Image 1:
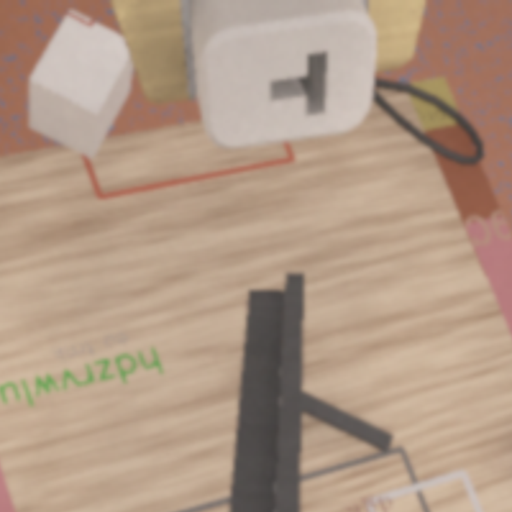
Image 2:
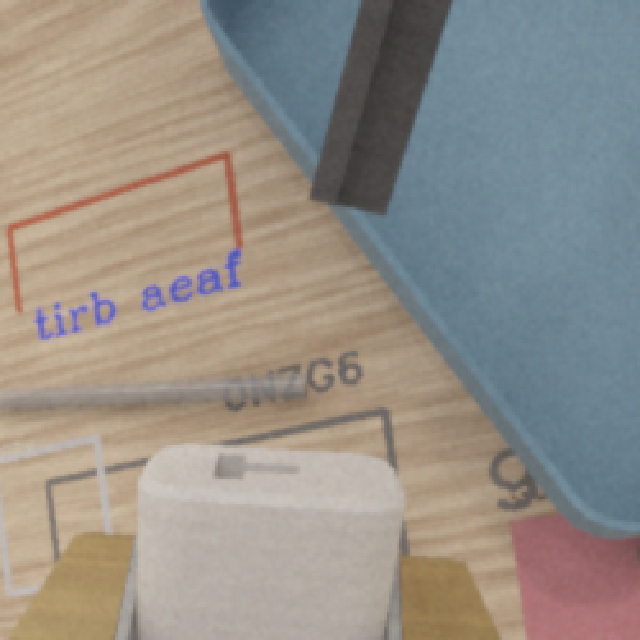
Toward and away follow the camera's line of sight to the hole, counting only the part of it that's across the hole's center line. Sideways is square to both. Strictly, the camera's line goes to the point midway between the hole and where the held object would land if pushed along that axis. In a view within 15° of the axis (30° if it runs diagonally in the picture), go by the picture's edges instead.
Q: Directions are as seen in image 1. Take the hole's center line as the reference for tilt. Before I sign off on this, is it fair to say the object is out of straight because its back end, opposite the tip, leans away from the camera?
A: No

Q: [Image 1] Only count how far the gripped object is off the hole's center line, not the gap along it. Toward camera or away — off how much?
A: 15 mm away from the camera.

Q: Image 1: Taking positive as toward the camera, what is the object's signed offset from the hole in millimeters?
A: -15 mm

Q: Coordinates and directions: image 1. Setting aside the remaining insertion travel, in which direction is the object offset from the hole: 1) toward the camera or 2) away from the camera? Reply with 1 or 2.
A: 2

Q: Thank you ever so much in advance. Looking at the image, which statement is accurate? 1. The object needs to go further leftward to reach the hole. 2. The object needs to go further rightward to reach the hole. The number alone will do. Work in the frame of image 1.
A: 2

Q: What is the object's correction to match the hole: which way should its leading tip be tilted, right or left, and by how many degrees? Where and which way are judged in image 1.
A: Left, 9.6 degrees

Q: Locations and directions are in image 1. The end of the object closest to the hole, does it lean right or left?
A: It leans right.

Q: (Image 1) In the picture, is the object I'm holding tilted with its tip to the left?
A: No
